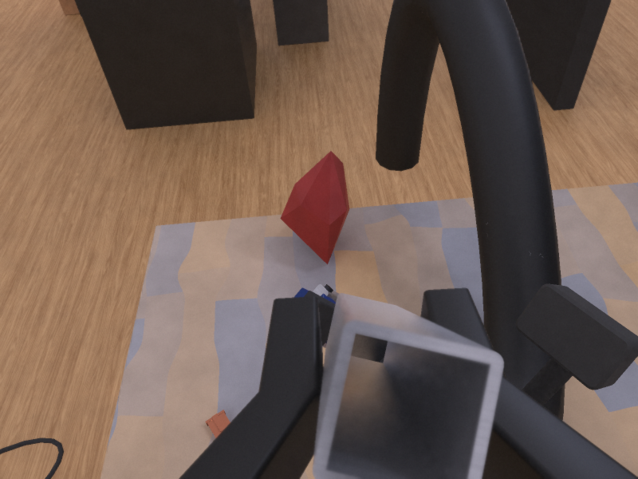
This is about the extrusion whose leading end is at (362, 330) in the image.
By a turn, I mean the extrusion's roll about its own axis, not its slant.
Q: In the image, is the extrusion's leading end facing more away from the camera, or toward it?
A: Away
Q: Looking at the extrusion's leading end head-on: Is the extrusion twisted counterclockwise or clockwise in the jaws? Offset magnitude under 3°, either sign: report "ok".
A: Counterclockwise
